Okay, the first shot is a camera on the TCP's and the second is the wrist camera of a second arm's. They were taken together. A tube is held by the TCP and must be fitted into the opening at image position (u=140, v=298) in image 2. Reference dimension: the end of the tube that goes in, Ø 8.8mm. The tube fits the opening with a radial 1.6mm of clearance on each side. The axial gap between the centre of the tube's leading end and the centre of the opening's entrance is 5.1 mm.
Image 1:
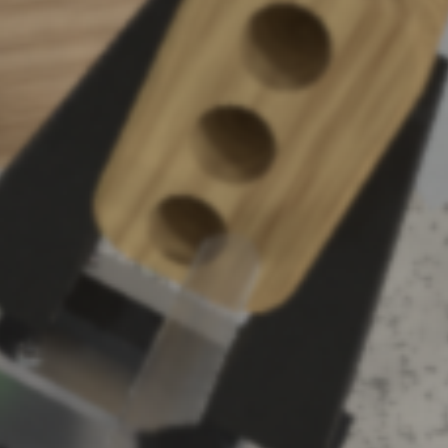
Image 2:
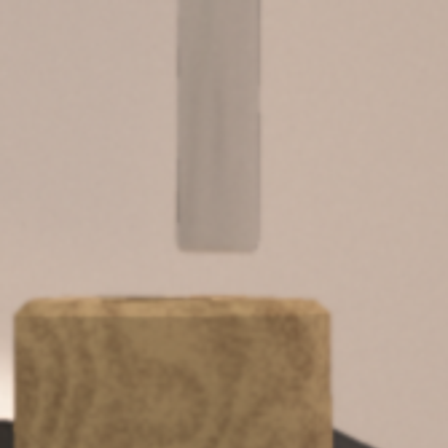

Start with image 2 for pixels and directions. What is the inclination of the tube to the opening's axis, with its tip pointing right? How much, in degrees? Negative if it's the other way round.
-1
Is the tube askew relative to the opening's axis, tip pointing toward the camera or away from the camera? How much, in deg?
toward, 1°
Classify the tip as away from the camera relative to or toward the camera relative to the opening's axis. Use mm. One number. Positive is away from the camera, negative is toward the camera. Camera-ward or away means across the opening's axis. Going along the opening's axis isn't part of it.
-12.0
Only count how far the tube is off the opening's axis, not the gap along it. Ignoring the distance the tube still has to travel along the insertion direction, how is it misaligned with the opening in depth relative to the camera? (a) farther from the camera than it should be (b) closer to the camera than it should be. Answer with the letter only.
b
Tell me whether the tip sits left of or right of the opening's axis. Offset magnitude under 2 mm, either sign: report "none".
right
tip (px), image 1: (230, 257)
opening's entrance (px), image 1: (233, 145)
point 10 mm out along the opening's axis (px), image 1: (213, 180)
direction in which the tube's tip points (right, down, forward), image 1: [0.33, -0.62, 0.71]
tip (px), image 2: (217, 252)
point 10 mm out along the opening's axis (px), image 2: (139, 215)
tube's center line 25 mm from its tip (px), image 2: (219, 21)
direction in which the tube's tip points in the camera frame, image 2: [-0.01, 1.00, -0.03]
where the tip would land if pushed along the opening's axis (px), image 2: (217, 299)
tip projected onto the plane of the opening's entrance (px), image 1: (239, 239)
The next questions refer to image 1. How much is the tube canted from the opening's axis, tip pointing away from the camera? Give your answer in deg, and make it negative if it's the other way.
1
